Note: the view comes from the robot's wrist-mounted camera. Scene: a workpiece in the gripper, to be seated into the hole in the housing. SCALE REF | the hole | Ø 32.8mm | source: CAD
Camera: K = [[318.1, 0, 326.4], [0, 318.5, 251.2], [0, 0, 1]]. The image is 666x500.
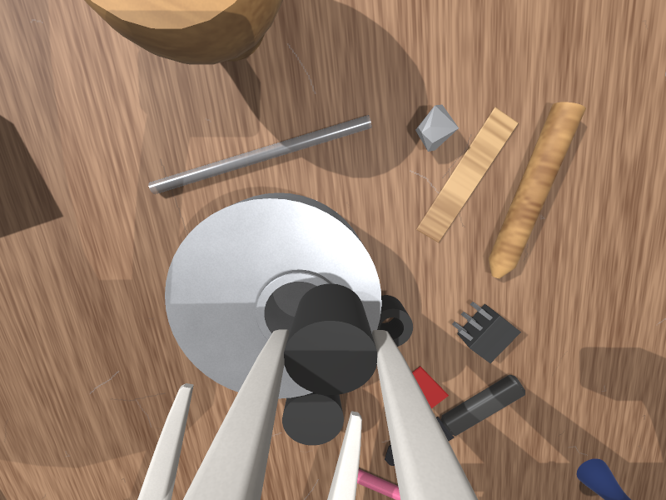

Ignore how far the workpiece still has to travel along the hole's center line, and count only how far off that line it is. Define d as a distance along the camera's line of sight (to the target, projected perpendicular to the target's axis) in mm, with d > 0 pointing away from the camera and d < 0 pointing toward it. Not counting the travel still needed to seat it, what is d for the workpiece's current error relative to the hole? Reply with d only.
-4.1
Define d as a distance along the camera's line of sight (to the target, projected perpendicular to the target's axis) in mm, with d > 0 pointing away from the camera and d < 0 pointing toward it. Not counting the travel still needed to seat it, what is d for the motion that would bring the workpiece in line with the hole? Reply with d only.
4.1
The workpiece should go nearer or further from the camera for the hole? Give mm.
Further, 4.1 mm.
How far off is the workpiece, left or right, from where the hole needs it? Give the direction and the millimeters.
14.2 mm right
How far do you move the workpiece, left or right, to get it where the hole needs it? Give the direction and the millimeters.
14.2 mm left
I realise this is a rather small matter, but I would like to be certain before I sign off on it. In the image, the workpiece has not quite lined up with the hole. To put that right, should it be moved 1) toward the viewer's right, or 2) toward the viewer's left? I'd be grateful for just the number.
2
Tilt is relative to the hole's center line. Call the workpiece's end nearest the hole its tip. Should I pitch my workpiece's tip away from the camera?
Yes.
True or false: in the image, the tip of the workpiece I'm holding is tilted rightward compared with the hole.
True
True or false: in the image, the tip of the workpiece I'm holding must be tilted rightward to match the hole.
False
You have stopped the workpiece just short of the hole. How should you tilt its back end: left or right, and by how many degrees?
Right, 2°
